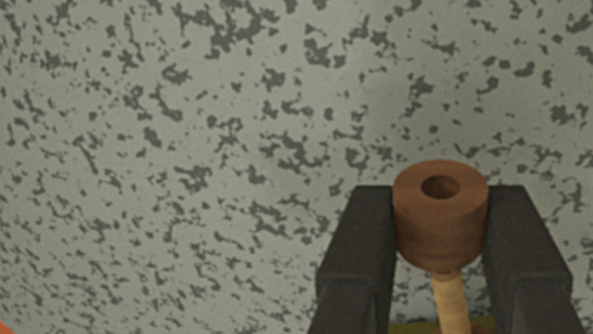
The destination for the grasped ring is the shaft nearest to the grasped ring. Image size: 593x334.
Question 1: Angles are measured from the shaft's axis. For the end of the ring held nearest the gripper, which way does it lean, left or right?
right
